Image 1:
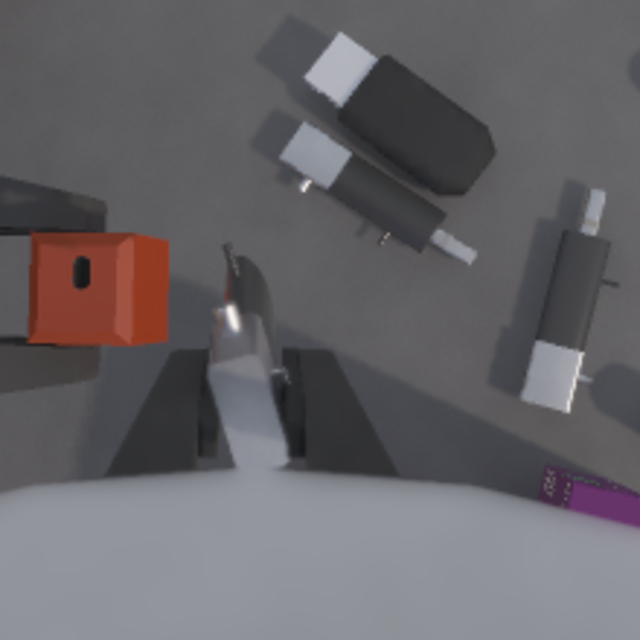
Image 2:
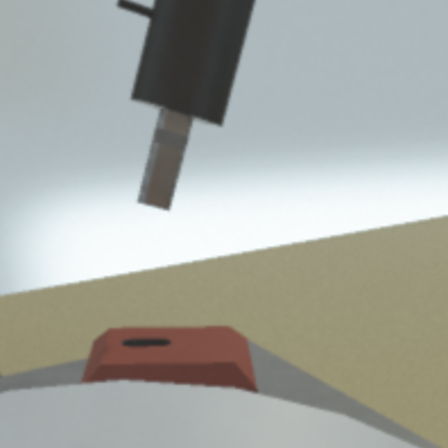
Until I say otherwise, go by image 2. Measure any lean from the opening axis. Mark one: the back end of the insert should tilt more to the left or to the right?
left

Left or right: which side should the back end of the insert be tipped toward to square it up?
Left

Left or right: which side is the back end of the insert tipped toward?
Right

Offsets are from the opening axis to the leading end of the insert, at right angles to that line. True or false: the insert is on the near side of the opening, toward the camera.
False

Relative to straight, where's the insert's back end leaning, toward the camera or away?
It's leaning away from the camera.

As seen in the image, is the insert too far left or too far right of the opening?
Too far right

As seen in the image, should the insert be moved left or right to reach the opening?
Left

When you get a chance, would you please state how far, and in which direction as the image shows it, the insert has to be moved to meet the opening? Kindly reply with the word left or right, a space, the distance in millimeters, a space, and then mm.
left 1.5 mm
